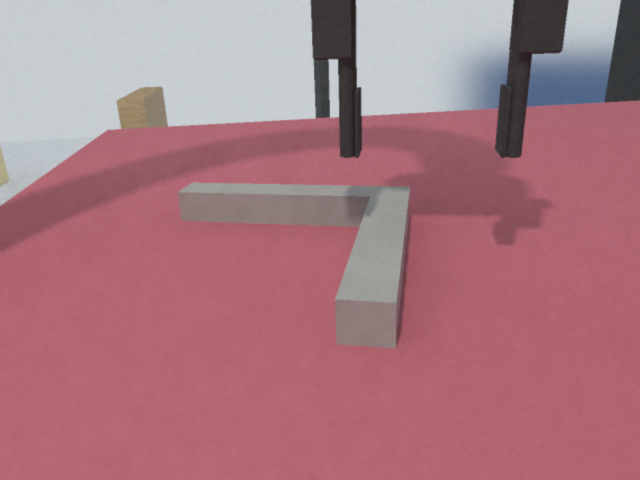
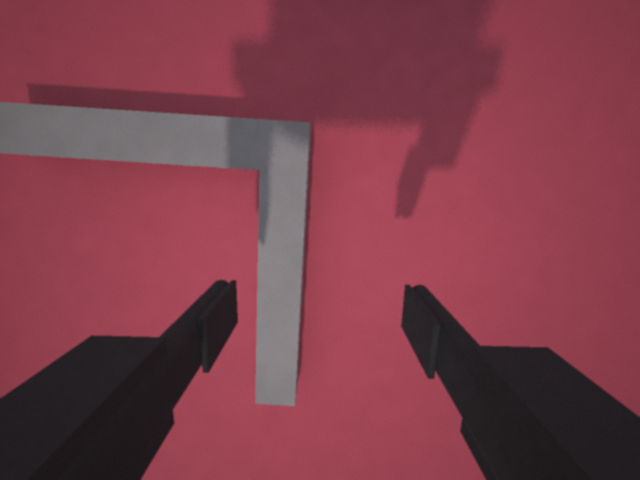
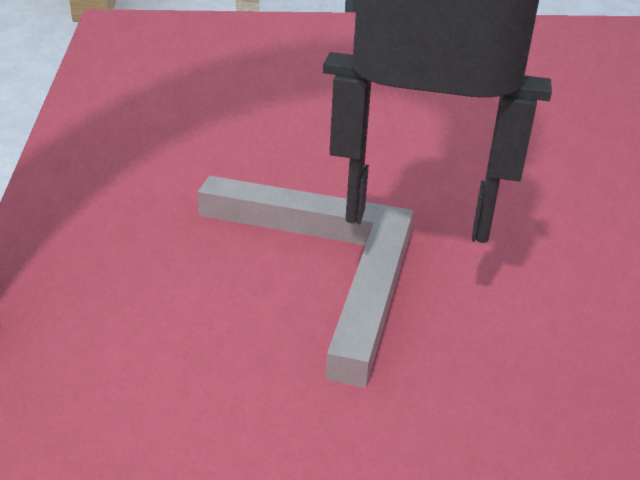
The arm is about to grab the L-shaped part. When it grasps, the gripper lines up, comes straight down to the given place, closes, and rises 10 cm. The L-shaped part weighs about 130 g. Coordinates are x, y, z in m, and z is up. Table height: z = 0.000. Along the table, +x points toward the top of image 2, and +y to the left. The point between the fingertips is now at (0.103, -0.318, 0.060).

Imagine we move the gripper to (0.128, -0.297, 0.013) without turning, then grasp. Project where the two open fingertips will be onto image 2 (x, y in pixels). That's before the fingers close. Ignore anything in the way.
(220, 222) and (343, 225)

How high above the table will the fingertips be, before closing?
0.013 m

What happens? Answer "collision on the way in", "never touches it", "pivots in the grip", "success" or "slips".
success

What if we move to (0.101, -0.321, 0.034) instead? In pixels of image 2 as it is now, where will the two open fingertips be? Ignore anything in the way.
(257, 282) and (393, 286)

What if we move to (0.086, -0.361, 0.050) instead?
(339, 325) and (487, 329)

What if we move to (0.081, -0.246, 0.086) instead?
(9, 392) and (207, 397)

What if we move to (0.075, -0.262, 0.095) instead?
(36, 428) and (249, 434)

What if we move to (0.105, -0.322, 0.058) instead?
(248, 295) and (411, 299)

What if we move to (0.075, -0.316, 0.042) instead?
(246, 337) and (384, 340)

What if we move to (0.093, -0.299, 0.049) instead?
(205, 311) and (353, 314)
